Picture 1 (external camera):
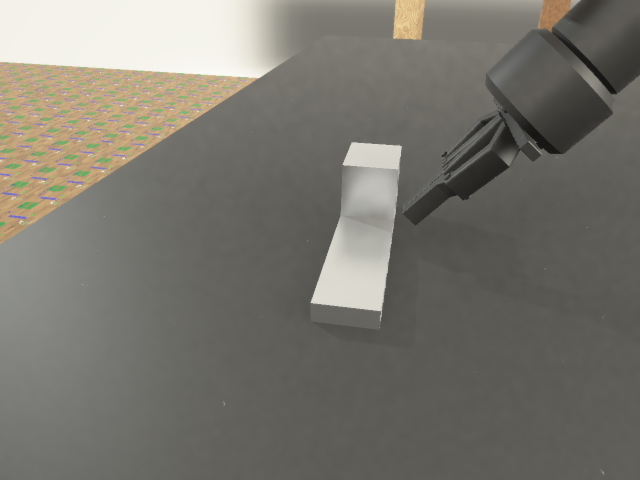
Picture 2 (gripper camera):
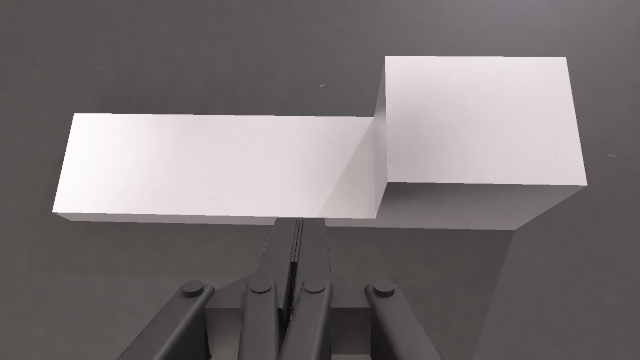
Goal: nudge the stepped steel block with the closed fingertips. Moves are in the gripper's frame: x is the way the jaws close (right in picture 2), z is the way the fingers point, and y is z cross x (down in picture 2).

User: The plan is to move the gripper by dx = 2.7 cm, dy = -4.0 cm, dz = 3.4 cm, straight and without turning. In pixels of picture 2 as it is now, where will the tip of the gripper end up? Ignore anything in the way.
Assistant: [381, 85]

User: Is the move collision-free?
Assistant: No.

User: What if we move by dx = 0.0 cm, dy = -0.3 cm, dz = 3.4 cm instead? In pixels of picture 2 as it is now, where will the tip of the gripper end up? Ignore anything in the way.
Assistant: [307, 184]

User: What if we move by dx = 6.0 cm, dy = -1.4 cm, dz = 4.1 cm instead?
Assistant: [466, 151]

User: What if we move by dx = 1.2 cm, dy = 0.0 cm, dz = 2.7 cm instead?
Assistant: [340, 200]
